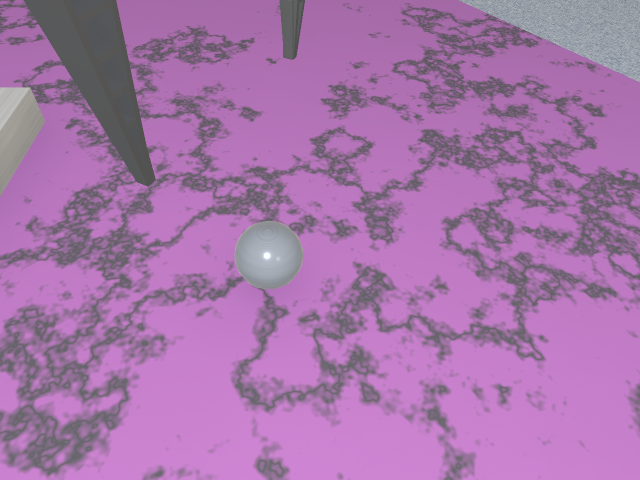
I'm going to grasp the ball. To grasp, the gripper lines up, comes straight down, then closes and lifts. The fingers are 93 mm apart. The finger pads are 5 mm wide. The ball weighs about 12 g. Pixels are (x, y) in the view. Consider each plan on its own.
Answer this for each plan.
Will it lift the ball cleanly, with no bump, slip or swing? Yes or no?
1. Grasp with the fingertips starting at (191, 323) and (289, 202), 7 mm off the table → No
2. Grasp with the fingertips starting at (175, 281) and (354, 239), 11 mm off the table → Yes
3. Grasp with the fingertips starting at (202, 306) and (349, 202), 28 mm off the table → No
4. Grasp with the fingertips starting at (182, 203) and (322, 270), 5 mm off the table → No
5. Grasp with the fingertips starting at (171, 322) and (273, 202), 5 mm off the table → No
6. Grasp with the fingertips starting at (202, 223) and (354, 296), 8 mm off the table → Yes
